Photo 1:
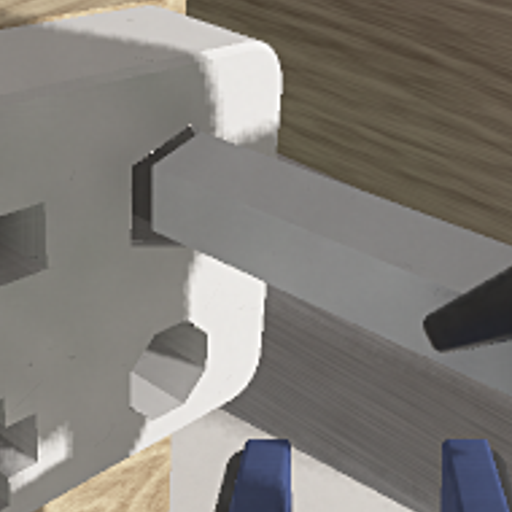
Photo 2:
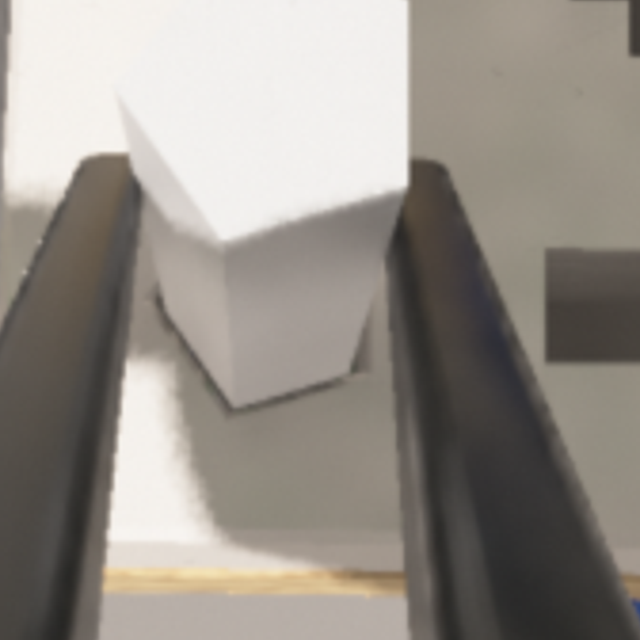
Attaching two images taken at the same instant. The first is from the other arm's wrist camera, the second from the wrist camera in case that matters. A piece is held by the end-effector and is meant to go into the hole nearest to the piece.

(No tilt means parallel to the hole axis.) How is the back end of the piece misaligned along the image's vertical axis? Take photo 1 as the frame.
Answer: Tilted up
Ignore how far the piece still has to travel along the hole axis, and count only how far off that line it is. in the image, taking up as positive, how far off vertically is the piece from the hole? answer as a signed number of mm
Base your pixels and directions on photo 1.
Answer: +1.9 mm
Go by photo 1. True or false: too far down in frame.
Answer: False
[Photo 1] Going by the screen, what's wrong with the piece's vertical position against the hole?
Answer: It's high
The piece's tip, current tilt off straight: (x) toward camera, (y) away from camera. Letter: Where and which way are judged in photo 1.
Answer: y
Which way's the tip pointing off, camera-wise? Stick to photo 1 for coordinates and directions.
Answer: Away from the camera.
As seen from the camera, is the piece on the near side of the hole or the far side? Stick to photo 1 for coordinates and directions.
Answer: near
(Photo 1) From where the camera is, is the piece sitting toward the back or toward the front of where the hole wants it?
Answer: front
